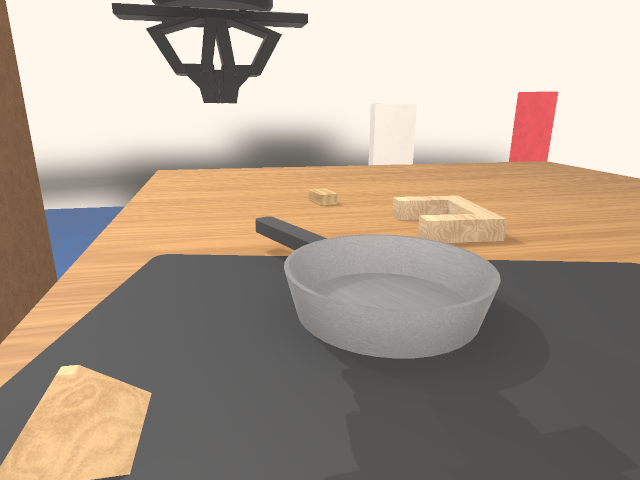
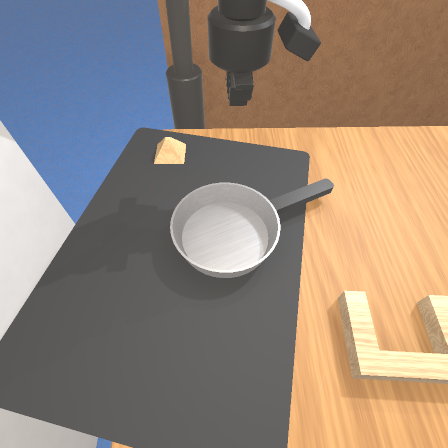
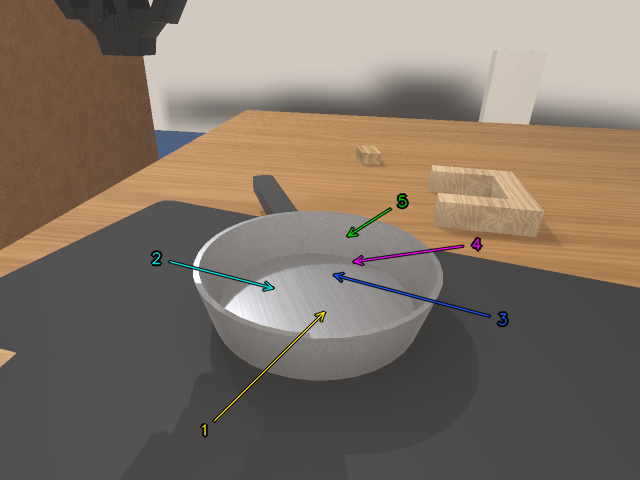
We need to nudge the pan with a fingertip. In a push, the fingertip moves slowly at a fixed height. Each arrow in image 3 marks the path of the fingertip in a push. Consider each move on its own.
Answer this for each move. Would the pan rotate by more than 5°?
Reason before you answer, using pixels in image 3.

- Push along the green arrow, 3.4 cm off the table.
Center of mass: (313, 283)
Path: (390, 208) to (348, 235)
The line of the push goes through the center of mass.
That leaves almost no lever to turn it.
Answer: No

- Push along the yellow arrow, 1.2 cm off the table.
Center of mass: (313, 283)
Path: (214, 421) to (324, 312)
Looking along the push, its line passes 2.4 cm right of the center of mass.
Pushing on the right turns it counterclockwise.
Answer: Yes

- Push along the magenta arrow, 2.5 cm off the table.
Center of mass: (313, 283)
Path: (462, 246) to (354, 261)
The line of the push goes through the center of mass.
That leaves almost no lever to turn it.
Answer: No

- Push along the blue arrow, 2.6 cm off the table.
Center of mass: (313, 283)
Path: (489, 316) to (334, 275)
Looking along the push, its line passes 0.3 cm left of the center of mass.
That leaves almost no lever to turn it.
Answer: No
